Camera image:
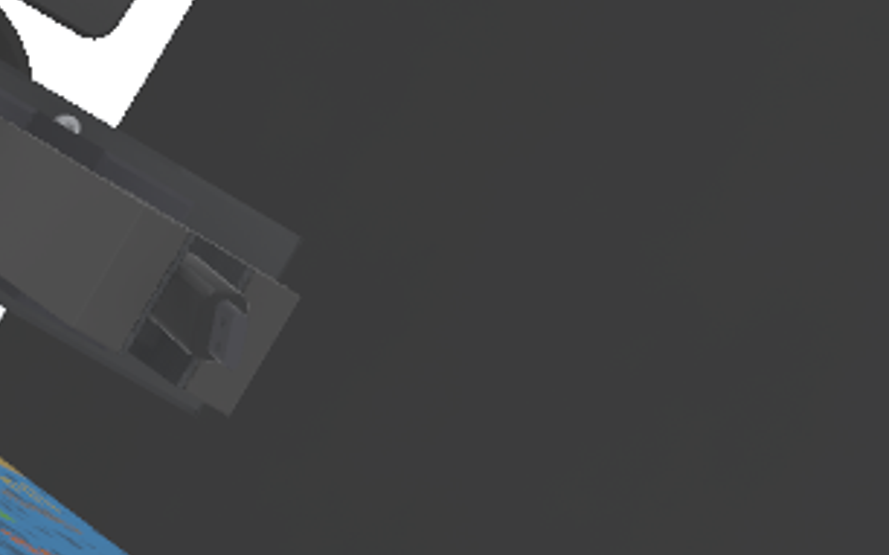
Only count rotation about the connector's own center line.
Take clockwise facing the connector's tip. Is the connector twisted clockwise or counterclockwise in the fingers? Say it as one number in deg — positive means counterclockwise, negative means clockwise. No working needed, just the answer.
22
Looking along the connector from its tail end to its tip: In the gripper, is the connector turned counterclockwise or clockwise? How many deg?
Clockwise, 22 degrees
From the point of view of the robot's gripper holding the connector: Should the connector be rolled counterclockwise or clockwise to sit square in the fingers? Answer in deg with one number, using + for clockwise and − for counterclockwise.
-22
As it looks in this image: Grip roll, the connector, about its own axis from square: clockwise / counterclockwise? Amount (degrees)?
Counterclockwise, 22 degrees
